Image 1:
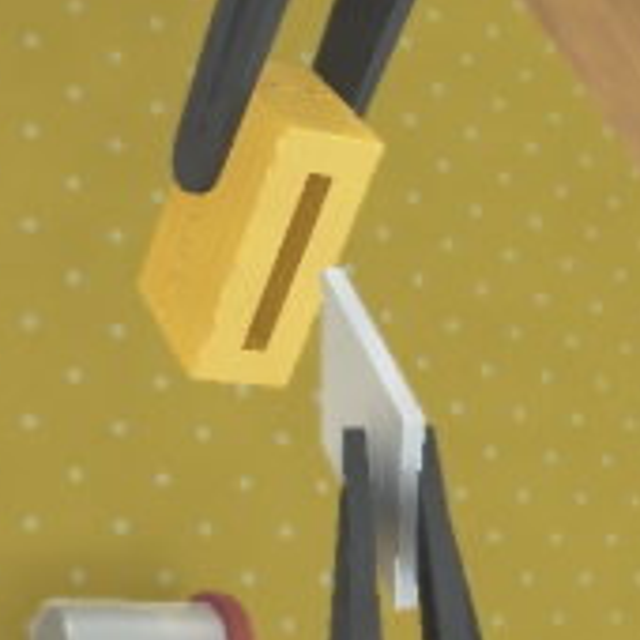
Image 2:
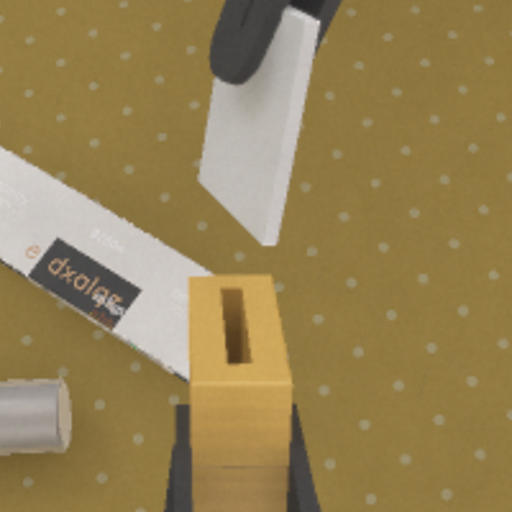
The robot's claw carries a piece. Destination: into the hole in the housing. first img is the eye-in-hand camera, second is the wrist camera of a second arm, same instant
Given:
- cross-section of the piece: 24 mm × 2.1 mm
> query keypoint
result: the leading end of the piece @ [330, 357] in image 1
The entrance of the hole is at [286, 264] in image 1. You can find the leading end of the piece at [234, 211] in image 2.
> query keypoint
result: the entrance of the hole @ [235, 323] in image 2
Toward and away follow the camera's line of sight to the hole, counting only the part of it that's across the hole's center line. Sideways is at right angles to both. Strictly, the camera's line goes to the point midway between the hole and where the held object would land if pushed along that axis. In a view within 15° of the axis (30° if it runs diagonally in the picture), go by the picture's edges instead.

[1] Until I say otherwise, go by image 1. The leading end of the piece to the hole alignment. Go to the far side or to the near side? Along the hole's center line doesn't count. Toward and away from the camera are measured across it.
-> Near side

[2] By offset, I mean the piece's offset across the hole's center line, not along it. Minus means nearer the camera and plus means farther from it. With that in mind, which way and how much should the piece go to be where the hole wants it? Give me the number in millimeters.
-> -1.9 mm
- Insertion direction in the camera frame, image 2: [0.03, 0.84, 0.55]

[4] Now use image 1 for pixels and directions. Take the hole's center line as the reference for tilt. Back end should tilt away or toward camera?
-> away
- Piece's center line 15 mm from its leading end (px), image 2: [252, 115]

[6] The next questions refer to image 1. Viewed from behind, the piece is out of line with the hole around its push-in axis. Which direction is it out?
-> Counterclockwise

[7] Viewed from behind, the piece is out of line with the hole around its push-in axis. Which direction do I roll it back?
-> Clockwise
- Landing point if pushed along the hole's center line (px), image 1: [278, 285]
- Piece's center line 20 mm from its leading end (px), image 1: [377, 452]
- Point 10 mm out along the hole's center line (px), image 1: [317, 305]
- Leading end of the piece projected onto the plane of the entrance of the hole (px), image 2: [234, 314]
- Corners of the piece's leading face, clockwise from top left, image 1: [322, 267], [340, 265], [339, 441], [322, 443]

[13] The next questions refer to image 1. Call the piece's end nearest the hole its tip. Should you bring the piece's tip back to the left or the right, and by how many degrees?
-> The left, 5°
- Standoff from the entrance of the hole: 1.68 cm

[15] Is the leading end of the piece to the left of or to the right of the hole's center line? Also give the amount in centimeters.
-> 0.23 cm left
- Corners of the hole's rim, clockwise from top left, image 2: [220, 287], [242, 287], [252, 364], [227, 364]
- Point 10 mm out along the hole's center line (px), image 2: [235, 262]
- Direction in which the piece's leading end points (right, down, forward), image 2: [-0.13, 0.82, 0.55]

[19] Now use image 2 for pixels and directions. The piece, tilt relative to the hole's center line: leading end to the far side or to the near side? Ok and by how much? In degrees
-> 0°

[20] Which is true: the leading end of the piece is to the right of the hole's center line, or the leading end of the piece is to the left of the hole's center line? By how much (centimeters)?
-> 0.02 cm left
